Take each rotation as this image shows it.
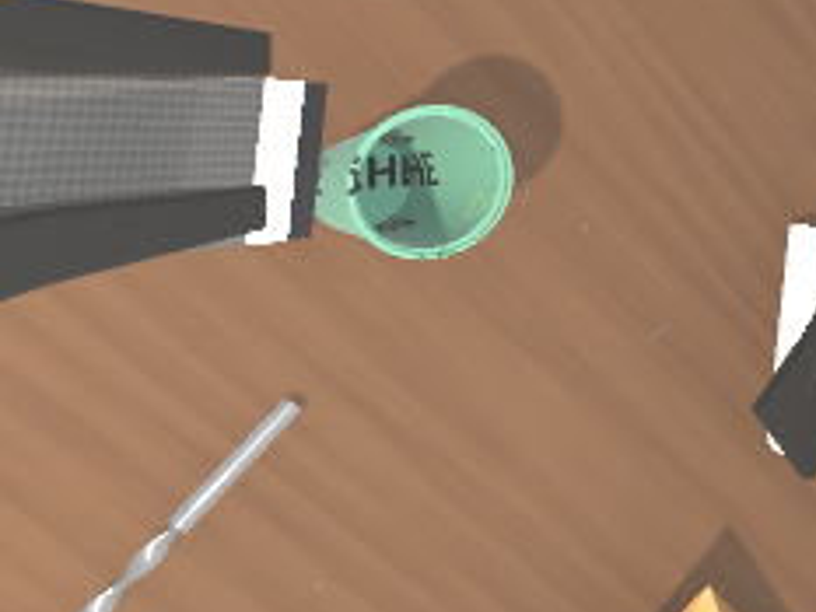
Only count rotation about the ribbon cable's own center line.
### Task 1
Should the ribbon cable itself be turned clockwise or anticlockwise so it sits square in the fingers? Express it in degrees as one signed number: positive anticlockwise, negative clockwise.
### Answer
3
